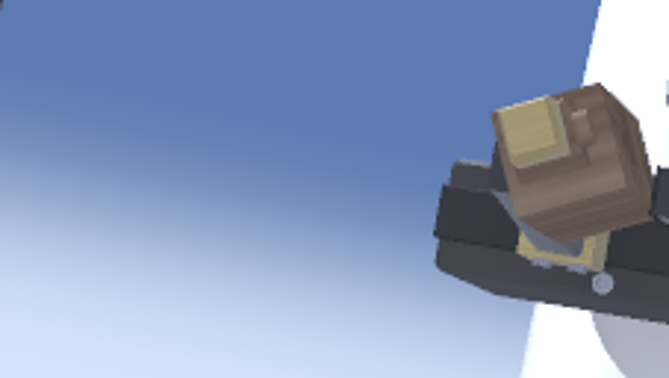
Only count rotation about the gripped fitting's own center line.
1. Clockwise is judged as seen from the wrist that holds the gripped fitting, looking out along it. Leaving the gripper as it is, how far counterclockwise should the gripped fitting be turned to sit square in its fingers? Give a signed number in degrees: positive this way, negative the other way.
24.2

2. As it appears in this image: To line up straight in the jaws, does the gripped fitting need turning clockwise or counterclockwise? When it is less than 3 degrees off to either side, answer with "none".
Clockwise

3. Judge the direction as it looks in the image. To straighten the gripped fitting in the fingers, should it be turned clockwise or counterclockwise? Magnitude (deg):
24.2 degrees clockwise

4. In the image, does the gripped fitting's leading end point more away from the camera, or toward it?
Toward

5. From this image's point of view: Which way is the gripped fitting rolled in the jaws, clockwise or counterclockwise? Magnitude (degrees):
24.2 degrees counterclockwise
